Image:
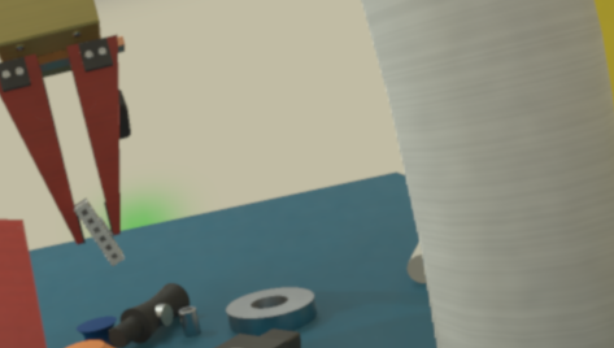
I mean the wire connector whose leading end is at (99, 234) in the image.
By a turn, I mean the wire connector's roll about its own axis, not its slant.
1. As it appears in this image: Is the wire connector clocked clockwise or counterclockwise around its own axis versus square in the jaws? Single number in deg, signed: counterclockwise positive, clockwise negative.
20

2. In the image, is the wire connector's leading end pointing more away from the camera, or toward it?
toward

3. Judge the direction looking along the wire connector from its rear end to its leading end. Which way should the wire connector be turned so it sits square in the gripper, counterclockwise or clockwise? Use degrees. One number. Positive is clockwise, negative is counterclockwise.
-20

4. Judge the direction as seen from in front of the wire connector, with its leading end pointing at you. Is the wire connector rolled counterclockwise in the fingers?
yes
